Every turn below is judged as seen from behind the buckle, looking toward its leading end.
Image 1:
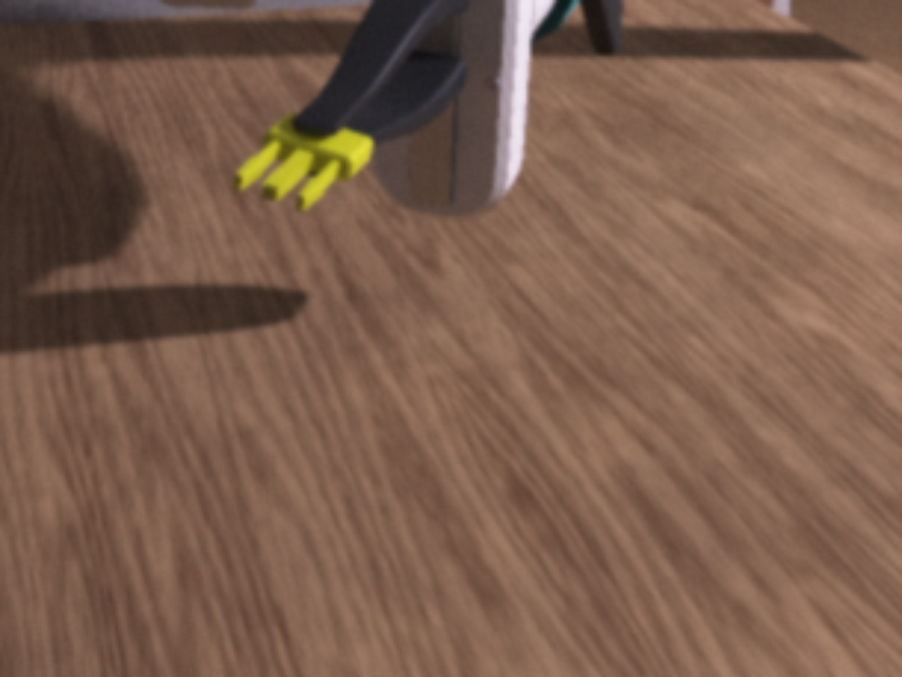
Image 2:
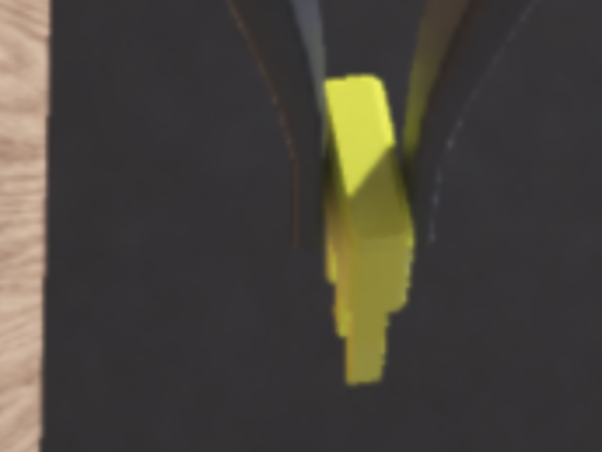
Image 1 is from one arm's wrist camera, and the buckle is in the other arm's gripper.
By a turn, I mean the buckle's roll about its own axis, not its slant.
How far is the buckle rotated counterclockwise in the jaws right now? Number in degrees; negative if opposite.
9.4
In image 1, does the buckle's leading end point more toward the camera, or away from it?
Toward
